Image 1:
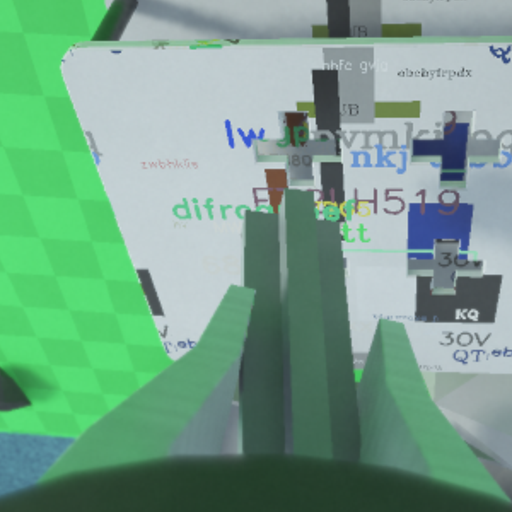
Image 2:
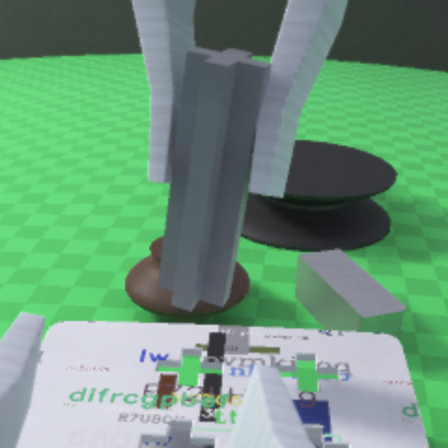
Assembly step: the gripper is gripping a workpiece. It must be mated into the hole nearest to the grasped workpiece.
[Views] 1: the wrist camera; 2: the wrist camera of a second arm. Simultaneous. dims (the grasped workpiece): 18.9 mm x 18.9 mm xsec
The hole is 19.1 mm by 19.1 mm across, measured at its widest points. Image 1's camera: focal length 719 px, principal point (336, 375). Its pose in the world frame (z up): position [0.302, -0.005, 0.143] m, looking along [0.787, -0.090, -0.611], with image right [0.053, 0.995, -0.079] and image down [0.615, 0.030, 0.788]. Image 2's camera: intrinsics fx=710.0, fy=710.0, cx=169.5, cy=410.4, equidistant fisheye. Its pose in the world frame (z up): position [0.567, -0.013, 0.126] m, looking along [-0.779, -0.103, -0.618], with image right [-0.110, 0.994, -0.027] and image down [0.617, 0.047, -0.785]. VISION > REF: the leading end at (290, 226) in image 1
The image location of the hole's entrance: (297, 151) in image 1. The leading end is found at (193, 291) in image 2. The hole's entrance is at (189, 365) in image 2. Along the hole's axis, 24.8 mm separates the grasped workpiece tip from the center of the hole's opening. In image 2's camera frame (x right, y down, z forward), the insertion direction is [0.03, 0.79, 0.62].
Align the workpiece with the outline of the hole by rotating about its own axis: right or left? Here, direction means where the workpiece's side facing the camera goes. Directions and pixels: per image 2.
right

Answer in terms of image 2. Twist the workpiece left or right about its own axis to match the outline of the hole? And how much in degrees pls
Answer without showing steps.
16 degrees right

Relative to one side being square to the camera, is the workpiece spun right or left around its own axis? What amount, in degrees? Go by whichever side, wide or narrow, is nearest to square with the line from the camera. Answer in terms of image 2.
16 degrees left

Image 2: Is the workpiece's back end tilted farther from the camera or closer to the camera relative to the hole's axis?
closer

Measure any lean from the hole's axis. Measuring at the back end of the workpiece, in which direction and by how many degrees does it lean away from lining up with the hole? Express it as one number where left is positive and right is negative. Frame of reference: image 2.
-8°

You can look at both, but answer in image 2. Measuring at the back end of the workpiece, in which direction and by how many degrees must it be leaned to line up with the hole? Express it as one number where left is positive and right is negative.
+8°
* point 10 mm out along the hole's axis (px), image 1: (292, 180)
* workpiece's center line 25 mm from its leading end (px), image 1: (294, 323)
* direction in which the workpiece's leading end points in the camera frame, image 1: [-0.07, -0.81, 0.58]
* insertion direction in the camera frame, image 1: [0.08, -0.79, 0.61]
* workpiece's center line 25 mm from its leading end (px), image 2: (205, 210)
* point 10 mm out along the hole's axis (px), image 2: (189, 337)
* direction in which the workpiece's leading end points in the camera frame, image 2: [-0.11, 0.74, 0.67]
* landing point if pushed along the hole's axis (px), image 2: (194, 366)
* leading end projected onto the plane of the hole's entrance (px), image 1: (303, 152)
